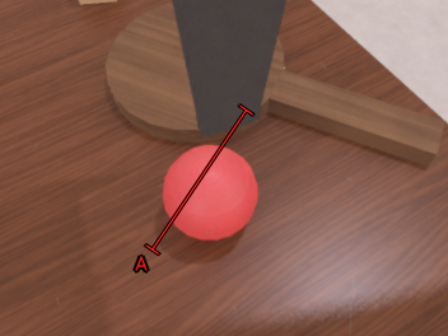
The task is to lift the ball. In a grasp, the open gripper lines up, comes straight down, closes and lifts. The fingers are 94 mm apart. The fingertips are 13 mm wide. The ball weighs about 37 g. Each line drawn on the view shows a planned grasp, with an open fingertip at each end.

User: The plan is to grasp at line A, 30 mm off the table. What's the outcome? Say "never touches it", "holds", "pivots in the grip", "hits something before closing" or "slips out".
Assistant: holds
